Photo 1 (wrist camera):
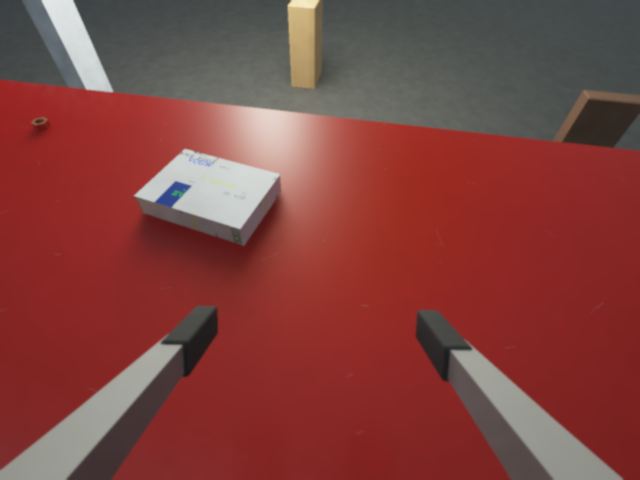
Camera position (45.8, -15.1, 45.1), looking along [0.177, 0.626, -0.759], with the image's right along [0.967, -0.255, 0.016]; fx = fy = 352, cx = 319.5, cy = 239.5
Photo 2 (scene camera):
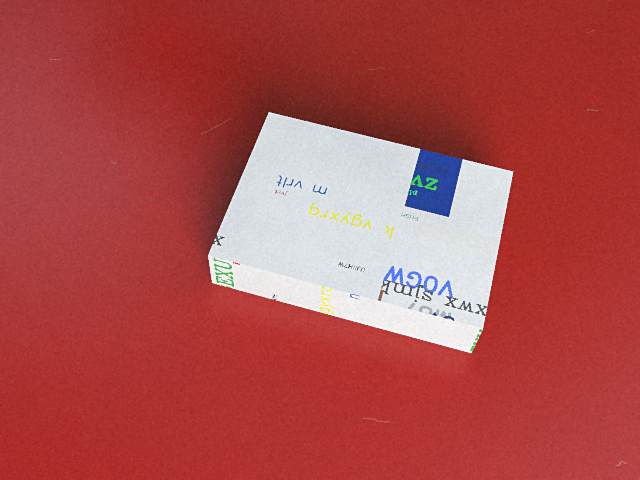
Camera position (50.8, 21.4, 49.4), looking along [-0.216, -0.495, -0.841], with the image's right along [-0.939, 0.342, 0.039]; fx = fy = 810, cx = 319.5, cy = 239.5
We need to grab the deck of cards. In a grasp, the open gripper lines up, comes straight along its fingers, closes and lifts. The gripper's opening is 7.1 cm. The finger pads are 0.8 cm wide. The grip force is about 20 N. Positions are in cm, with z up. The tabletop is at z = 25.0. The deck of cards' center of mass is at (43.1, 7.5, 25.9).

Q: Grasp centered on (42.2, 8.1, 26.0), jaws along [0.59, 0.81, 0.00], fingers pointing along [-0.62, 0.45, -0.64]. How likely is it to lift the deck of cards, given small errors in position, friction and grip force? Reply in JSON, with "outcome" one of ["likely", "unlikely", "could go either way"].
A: {"outcome": "likely"}

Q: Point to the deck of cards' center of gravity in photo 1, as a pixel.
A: (212, 193)
